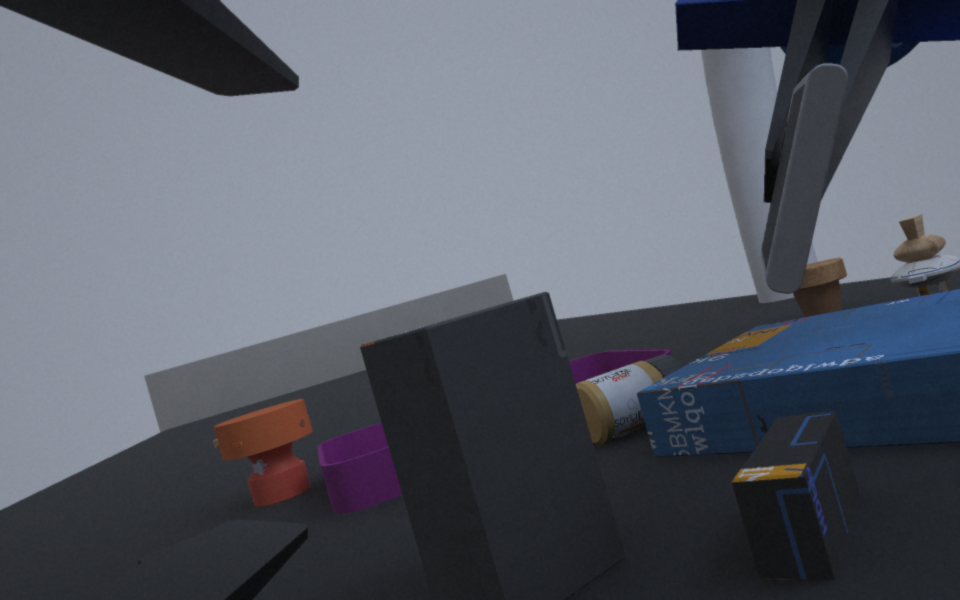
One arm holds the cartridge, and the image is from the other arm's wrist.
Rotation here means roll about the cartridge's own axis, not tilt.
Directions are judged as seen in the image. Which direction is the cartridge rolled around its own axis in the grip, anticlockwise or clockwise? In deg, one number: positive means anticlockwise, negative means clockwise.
-4.1
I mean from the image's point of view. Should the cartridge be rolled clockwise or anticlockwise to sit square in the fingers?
Anticlockwise
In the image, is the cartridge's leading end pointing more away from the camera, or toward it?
Toward
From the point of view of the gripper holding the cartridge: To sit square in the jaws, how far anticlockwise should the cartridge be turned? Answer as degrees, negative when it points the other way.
-4.1
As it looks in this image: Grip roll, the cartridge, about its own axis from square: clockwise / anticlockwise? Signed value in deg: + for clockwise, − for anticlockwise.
4.1
